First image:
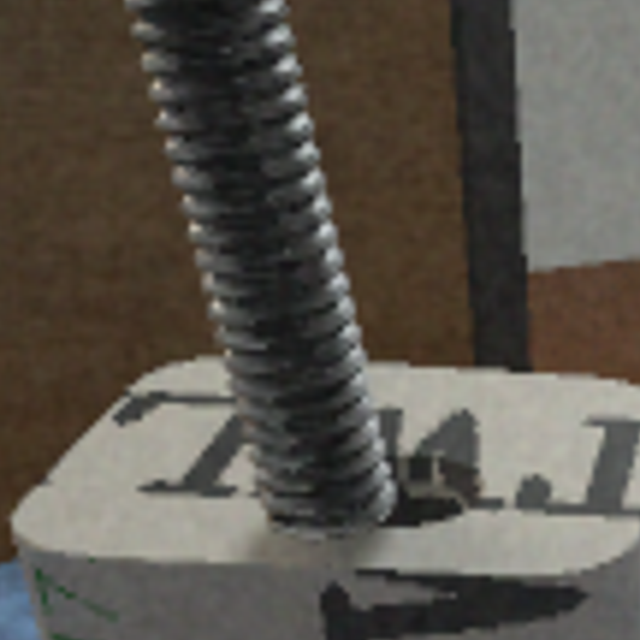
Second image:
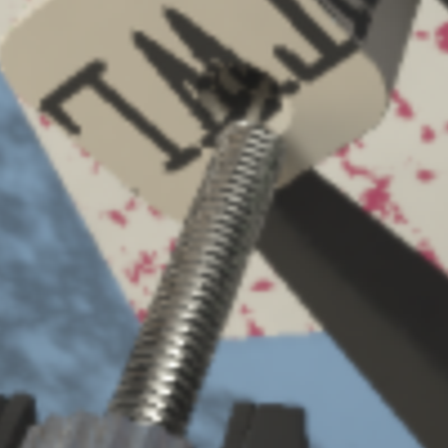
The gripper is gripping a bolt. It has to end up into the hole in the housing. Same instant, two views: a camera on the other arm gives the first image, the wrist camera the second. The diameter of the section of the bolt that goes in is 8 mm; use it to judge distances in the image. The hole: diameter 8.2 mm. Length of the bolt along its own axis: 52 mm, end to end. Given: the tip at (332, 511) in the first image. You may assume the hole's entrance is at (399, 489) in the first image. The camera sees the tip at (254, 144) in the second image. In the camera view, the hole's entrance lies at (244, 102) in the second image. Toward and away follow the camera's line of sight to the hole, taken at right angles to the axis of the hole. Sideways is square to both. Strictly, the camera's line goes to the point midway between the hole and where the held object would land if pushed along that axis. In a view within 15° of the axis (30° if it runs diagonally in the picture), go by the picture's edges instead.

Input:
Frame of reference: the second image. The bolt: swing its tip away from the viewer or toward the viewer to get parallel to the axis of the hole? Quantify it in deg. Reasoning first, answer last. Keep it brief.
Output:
If it were straight, the bolt would be seen about 41° from end-on
It's seen about 46° from end-on
Its rear end leans 46 - 41 = 5° away from the viewer, so its tip points toward the viewer
=> away, 5°
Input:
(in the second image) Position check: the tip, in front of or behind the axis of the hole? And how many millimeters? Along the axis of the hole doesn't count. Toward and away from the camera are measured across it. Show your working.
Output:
The second image: tip at (254, 144), hole at (244, 102)
The first image: tip at (332, 511), hole at (399, 489)
Let g be the gap along the axis, d the offset away from the second image's camera, and s the offset to the right in the second image
s ≈ 2.8 mm
In the second image it looks 3.9 mm out along the axis: 0.63 g + 0.77 d - 0.01 s = 3.9
In the first image it looks -1.1 mm out along the axis: 0.9 g - 0.08 d - 0.43 s = -1.1
Solving: g = 0.5 mm, d = 4.7 mm
=> behind, 4.7 mm
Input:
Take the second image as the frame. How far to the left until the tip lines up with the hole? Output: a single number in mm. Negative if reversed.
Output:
2.8
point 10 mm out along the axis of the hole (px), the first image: (383, 343)
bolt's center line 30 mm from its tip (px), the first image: (208, 7)
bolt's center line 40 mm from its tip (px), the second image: (147, 421)
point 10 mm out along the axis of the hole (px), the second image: (220, 155)
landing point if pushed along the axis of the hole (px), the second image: (255, 141)
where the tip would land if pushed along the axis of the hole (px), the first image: (333, 518)
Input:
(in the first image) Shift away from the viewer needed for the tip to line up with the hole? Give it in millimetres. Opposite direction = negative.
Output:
3.5
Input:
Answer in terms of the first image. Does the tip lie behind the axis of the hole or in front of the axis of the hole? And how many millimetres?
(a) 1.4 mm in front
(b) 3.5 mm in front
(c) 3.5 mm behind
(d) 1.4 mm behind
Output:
b
